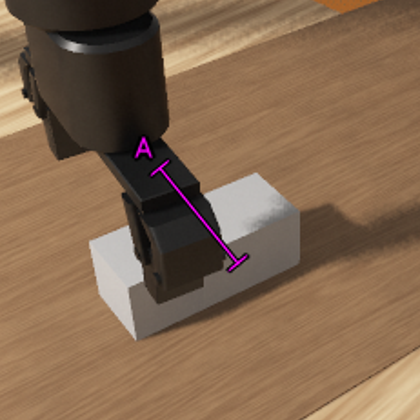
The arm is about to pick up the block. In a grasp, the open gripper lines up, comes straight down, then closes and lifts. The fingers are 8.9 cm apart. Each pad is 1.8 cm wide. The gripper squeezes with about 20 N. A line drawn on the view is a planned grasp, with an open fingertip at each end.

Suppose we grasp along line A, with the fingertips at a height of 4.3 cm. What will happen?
The fingers miss it, and close on air.
